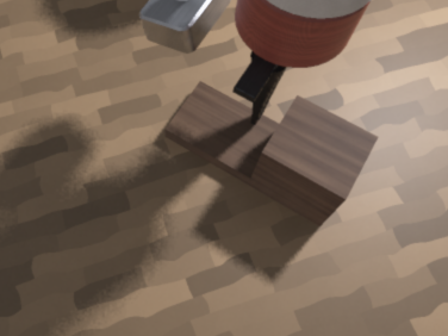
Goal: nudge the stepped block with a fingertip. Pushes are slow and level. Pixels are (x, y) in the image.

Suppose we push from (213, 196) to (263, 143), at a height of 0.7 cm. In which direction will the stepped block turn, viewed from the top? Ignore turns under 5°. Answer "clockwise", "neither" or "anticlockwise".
clockwise
